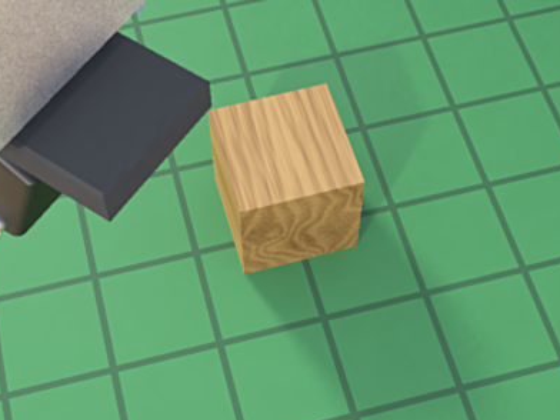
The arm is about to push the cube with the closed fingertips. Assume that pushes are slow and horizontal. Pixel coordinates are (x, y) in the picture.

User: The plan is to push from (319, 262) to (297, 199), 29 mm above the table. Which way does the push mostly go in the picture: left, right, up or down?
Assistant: up

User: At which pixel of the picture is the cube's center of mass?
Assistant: (284, 180)

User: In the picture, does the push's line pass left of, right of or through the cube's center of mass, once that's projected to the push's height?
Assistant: Through it

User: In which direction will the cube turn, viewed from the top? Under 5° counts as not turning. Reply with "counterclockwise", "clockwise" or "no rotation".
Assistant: no rotation
